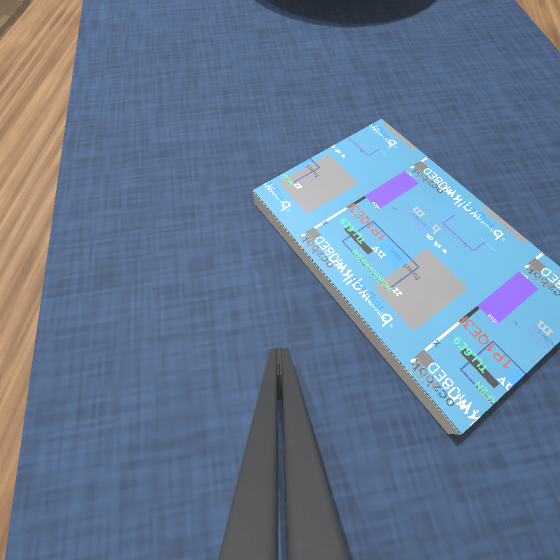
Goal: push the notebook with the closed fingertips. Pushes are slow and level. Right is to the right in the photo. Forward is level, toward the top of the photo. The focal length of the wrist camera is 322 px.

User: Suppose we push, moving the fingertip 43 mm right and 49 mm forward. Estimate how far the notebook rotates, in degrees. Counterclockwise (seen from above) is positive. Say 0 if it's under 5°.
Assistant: -8
